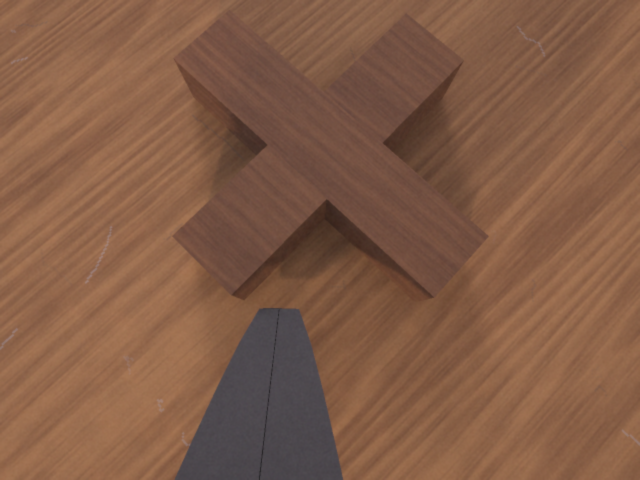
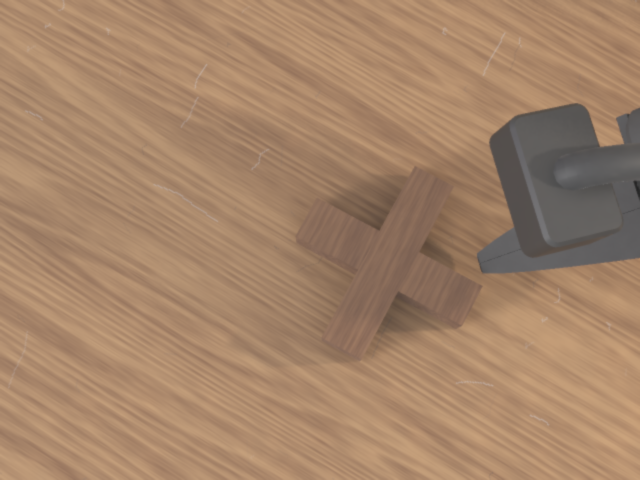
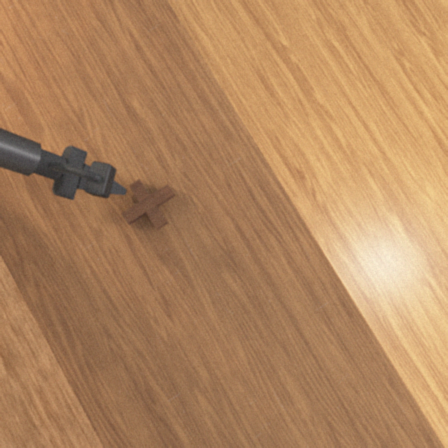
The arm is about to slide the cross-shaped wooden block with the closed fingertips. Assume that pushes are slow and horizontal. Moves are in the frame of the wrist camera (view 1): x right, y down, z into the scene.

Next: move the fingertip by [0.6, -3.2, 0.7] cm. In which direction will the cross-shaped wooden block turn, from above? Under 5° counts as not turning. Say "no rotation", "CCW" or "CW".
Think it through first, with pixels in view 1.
The push goes from [280, 317] to [301, 207].
In view 1, it goes mostly up.
The center of mass is at [324, 158].
The push's line passes left of the center of mass.
Pushing up, left of the center of mass, turns it clockwise.
Answer: CW

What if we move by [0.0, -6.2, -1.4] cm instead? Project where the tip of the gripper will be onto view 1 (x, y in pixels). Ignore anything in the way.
[274, 81]

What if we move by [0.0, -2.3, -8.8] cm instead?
[181, 226]
